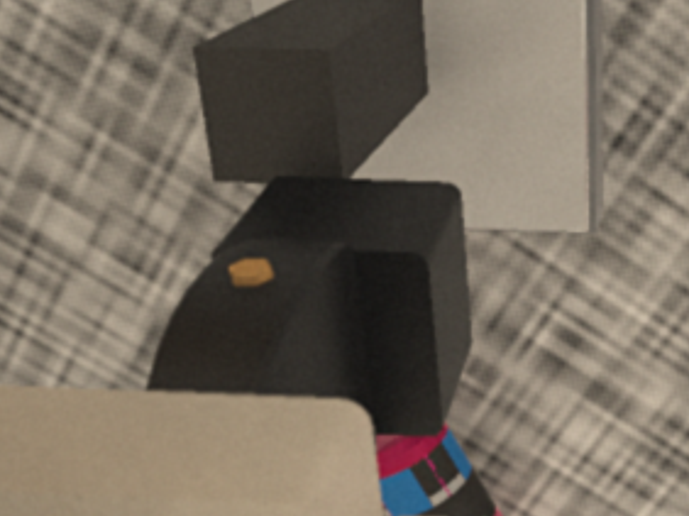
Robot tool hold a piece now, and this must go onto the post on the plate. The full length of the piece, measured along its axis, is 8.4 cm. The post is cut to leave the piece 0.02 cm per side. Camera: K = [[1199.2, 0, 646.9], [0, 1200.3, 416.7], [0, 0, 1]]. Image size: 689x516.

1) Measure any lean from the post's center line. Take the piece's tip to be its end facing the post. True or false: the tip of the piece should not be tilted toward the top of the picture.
True
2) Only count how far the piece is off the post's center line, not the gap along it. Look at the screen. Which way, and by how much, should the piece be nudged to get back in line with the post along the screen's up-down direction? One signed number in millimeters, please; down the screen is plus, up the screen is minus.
-22 mm
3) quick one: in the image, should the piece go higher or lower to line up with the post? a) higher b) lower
a
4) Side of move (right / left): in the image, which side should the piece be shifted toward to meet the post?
Left
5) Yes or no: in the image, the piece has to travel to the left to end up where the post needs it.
Yes
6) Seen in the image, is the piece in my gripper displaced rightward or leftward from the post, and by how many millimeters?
Rightward, 13 mm
